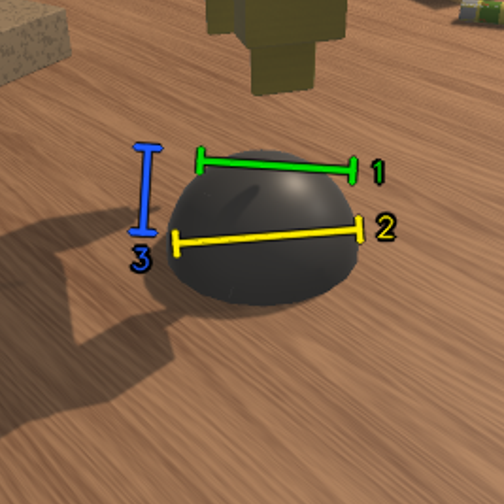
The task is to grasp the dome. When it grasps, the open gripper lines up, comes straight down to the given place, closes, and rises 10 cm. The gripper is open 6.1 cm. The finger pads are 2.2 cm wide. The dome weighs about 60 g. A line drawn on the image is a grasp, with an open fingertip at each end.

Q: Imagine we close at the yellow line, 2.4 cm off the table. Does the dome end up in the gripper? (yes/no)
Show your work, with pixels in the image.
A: Open fingertips: [175, 243] and [359, 229]
Way in: clear.
The fingers overlap it by 0.7 cm from their tips.
They meet a corner or a slope.
That's too steep for friction to hold.
Answer: no
